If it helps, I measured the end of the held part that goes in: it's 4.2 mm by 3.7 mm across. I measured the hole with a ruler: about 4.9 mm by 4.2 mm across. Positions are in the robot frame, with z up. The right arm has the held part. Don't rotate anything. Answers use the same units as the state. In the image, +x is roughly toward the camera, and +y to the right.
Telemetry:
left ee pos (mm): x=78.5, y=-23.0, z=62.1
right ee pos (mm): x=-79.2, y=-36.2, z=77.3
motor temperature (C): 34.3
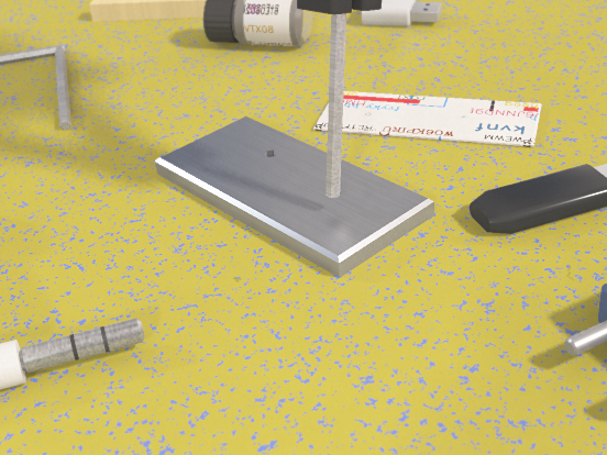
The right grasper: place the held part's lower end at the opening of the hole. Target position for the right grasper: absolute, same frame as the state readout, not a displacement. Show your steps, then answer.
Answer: Now at x=-79.2, y=-36.2, z=77.3
Move by x=-35.8, y=-19.7, z=-5.0
x: -79.2 - 35.8 = -115.0
y: -36.2 - 19.7 = -55.9
z: 77.3 - 5.0 = 72.3
Answer: x=-115.0, y=-55.9, z=72.3
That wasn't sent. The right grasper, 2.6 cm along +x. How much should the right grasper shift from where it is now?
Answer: x=26.0, y=0.0, z=0.0
